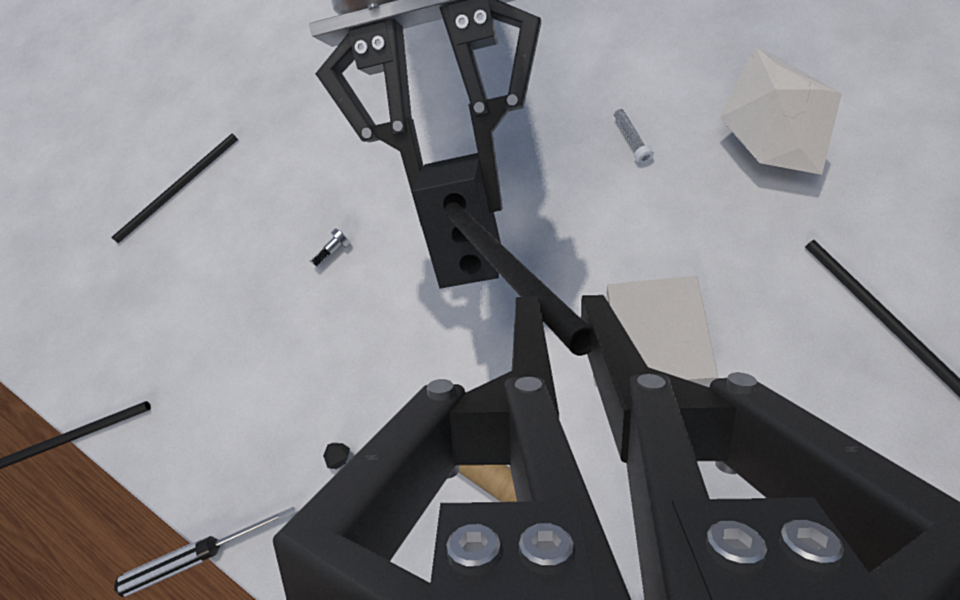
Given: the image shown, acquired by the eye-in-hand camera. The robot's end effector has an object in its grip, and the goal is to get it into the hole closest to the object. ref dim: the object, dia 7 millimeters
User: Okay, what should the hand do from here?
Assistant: Swing the object's rear end 16.6 degrees to the left and 11.5 degrees further from the camera, pivoting on its tip. Then guide it straight in.
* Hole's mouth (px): (454, 204)
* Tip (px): (453, 210)
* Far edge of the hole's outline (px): (451, 214)
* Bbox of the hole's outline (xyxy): [443, 192, 466, 215]
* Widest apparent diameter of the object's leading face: 17 px
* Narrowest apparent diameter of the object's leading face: 16 px
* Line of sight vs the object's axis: 19.0 degrees
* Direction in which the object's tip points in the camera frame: [-0.27, -0.37, 0.89]
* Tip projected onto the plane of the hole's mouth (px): (454, 204)
